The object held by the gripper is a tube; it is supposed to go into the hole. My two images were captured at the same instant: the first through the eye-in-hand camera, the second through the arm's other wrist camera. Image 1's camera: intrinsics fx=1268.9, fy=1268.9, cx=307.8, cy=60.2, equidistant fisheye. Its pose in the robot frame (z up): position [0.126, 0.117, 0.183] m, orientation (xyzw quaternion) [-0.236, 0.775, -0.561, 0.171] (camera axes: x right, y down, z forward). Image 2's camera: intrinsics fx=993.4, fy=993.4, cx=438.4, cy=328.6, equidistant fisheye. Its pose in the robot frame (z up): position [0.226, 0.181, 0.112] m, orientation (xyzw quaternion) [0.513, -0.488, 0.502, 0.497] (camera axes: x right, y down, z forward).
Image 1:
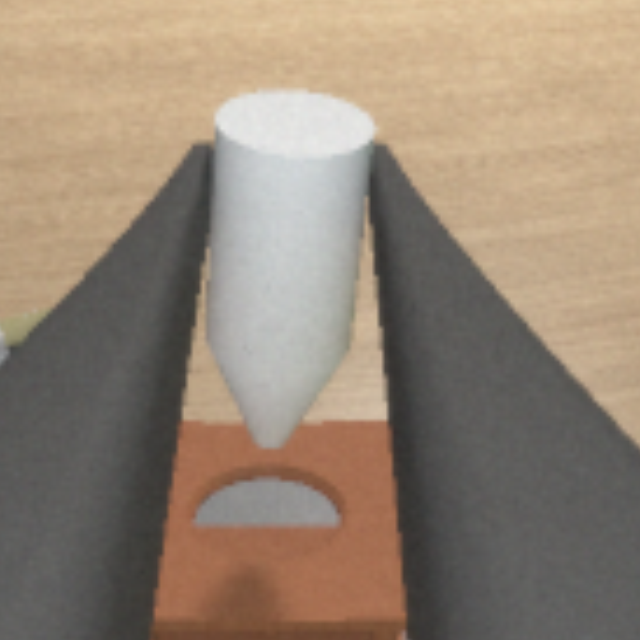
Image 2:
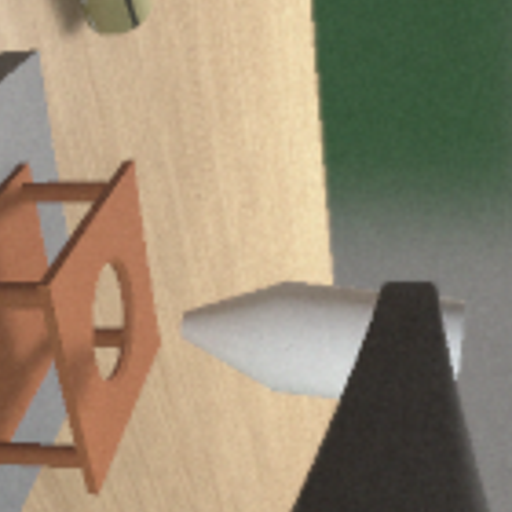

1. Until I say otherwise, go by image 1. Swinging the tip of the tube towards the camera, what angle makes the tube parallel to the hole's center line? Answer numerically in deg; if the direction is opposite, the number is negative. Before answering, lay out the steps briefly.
Tip at (269, 438)
50 mm back along its center line: (290, 179)
If it were straight, that would be at (265, 171)
The difference has a component of 7.2 px towards the camera
At about 2.6 px/mm, that's 7.2 / 2.6 = 2.8 mm
Its back end leans asin(2.8 / 50) = 3° that way, so its tip points away from the camera
So: 3
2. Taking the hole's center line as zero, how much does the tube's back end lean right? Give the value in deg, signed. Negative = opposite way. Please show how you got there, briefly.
Tip at (269, 438)
50 mm back along its center line: (290, 179)
If it were straight, that would be at (265, 171)
The difference has a component of 24.8 px right
At about 6.53 px/mm, that's 24.8 / 6.53 = 3.8 mm
Its back end leans asin(3.8 / 50) = 4° that way, so its tip points left
So: 4
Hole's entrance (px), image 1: (266, 511)
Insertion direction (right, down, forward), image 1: [0.00, 0.95, 0.31]
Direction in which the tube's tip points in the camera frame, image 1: [-0.08, 0.93, 0.36]
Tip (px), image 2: (184, 324)
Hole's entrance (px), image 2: (114, 321)
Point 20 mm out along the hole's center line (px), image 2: (202, 323)
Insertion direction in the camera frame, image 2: [-1.00, -0.02, 0.00]
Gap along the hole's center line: 15.9 mm
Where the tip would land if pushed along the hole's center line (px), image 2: (115, 323)
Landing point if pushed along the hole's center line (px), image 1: (271, 509)
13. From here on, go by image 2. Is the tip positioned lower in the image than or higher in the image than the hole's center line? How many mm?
0.4 mm lower
